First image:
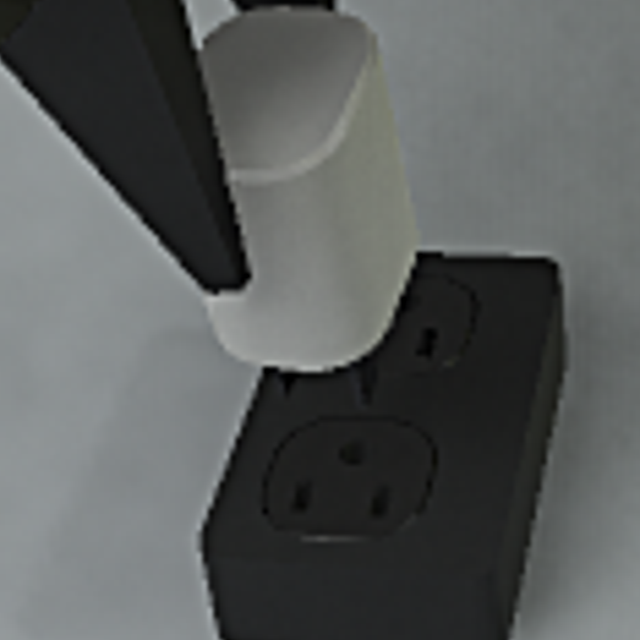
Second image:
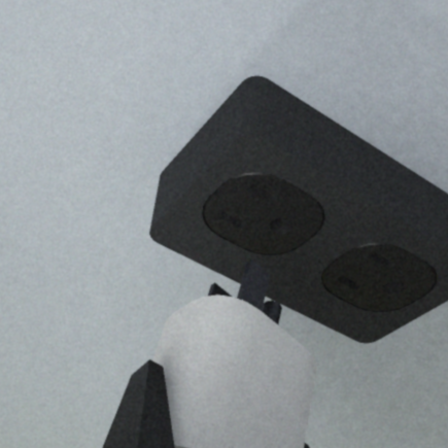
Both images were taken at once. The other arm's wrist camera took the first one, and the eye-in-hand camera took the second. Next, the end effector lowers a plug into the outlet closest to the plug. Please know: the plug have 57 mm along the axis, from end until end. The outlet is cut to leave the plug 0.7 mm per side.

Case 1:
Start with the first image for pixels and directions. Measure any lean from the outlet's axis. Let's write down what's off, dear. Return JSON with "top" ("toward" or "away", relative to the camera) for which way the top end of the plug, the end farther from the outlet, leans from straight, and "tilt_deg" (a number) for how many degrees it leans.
{"top": "toward", "tilt_deg": 9}
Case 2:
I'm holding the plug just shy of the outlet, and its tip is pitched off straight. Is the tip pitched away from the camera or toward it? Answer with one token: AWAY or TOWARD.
AWAY
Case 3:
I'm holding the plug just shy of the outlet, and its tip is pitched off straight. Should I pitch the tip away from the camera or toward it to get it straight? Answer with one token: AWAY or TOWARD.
TOWARD
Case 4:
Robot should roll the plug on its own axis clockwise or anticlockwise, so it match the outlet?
anticlockwise
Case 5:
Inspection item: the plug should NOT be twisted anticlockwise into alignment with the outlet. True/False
False
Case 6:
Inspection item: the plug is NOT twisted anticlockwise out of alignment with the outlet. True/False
True
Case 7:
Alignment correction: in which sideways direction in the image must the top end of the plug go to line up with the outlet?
Right
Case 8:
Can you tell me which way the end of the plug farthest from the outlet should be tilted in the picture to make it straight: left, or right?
Right
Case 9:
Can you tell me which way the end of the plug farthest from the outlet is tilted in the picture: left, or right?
Left
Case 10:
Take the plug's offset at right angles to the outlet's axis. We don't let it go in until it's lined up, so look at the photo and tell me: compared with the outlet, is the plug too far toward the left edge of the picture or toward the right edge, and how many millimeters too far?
Toward the right edge, 1 mm
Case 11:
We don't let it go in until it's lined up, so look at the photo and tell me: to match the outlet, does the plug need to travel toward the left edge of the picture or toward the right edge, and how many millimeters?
Toward the left edge, 1 mm
